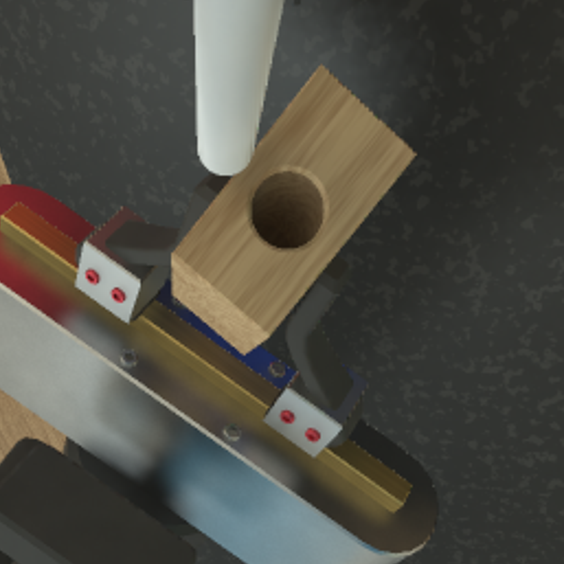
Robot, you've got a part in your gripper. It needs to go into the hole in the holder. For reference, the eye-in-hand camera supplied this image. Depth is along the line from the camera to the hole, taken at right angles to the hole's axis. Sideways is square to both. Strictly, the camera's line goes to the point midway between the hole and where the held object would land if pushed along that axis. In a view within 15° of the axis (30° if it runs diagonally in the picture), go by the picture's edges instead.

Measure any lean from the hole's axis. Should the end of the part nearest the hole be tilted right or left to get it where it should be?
left
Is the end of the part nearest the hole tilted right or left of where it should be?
right
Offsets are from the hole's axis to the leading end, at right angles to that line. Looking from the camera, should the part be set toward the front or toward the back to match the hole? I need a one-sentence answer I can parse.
It should be set toward the front.
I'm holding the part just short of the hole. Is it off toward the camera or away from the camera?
It's off away from the camera.
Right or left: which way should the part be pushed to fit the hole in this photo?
It should be pushed to the right.
